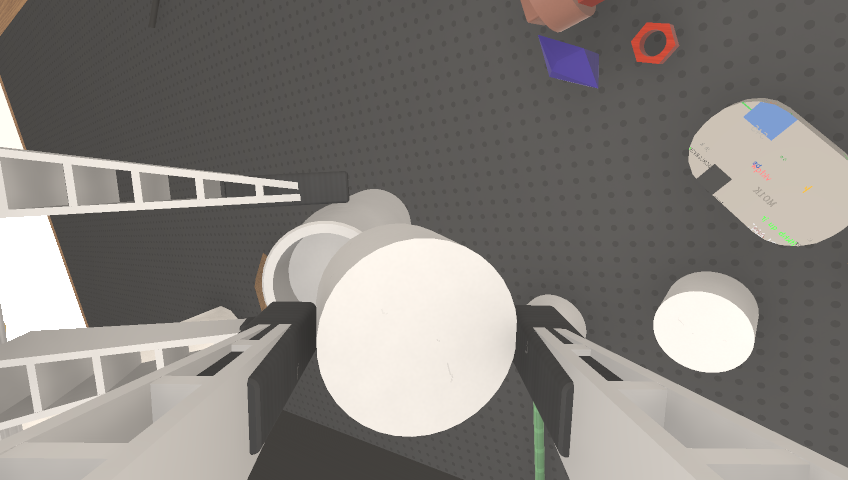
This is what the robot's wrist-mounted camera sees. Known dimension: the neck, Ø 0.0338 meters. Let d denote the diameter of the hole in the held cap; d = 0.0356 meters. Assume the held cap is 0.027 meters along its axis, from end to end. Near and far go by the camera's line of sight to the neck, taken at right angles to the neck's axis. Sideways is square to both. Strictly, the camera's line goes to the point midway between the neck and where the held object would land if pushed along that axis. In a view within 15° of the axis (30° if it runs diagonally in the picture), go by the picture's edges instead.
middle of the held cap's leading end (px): (397, 302)
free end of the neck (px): (326, 286)
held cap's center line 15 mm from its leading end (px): (409, 320)
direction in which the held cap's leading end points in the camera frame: [-0.23, -0.13, 0.96]
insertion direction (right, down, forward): [0.00, -0.16, 0.99]
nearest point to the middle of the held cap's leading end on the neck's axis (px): (321, 293)
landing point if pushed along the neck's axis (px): (398, 294)
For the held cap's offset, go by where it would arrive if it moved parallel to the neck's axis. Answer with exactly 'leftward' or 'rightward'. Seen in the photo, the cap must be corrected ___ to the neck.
leftward
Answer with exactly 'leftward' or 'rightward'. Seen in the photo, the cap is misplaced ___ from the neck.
rightward
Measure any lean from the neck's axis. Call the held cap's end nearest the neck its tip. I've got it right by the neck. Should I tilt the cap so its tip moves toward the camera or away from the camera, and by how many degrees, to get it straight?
Tip toward the camera, 7°
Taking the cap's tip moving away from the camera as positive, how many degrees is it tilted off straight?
7°
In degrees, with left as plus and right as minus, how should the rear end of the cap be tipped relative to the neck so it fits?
+11°
